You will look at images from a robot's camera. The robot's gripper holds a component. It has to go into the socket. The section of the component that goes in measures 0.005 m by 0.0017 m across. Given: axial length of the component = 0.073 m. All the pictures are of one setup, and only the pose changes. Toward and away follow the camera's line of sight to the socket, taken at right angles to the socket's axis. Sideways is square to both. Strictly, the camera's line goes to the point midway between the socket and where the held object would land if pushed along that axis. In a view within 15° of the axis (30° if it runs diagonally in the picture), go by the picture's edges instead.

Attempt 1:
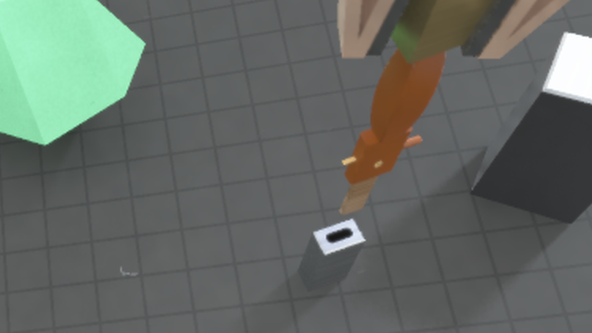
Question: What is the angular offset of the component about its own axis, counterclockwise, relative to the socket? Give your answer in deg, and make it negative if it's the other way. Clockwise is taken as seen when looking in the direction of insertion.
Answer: 0
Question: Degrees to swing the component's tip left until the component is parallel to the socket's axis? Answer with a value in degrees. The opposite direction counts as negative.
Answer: 0
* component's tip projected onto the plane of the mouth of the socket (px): (339, 234)

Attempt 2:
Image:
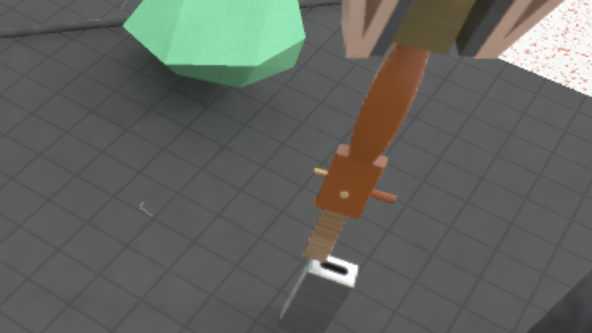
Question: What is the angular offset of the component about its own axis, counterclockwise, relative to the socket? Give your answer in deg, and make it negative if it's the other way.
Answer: -2
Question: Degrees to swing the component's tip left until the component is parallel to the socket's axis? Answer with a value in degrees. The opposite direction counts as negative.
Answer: 3
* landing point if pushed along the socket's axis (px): (312, 261)

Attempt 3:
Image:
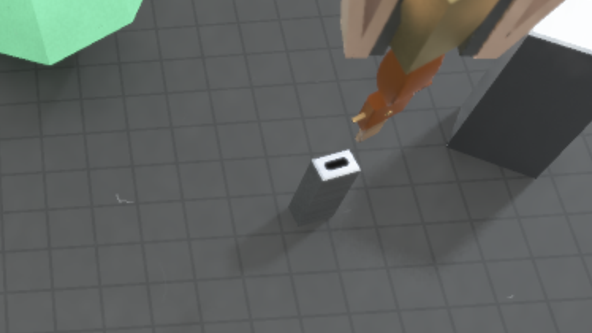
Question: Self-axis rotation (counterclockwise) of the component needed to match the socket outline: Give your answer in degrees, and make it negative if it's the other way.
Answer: -7
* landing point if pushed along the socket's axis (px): (343, 175)

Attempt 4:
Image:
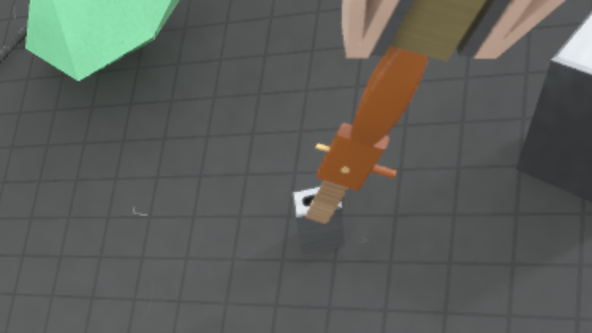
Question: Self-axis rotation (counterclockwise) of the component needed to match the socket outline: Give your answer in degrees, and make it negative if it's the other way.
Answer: 23
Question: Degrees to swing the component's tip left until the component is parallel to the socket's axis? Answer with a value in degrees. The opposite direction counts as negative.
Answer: -21
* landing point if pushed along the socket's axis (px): (317, 226)

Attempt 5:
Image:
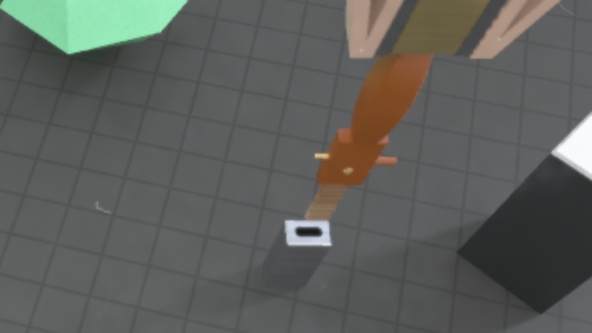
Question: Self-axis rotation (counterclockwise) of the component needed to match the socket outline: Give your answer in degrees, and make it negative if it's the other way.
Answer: 0
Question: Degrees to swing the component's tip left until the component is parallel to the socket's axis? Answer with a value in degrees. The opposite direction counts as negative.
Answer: 0
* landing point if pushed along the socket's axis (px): (308, 231)

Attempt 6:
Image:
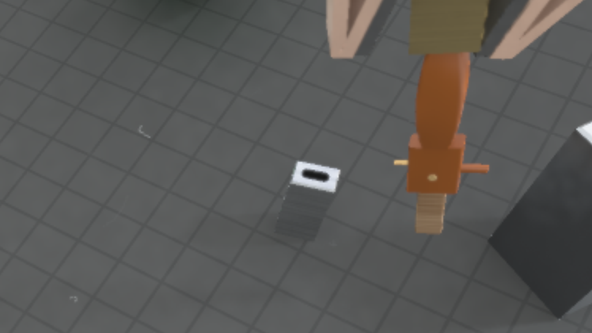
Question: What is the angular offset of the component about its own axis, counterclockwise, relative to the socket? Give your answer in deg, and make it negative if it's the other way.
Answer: 0
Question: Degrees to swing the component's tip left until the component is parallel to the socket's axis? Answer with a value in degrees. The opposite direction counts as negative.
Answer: 16
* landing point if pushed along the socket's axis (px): (424, 236)

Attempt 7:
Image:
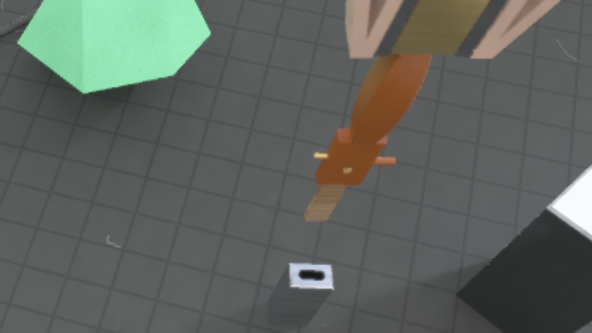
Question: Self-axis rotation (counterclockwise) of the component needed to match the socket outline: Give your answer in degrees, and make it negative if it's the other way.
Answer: -1
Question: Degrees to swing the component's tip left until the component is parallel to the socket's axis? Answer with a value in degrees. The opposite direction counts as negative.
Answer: 0
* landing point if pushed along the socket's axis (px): (295, 252)

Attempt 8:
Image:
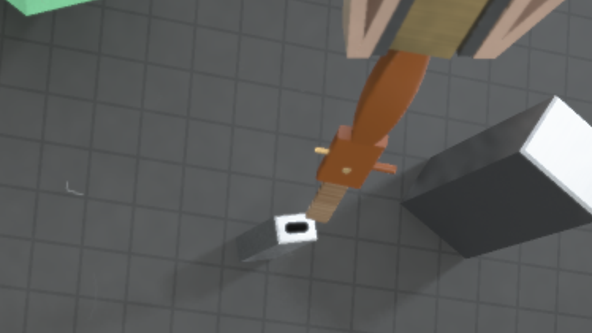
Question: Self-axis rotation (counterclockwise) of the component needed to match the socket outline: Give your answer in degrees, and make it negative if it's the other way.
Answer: 25
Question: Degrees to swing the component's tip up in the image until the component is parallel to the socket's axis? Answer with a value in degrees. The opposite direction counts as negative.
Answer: 22
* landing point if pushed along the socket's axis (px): (296, 227)
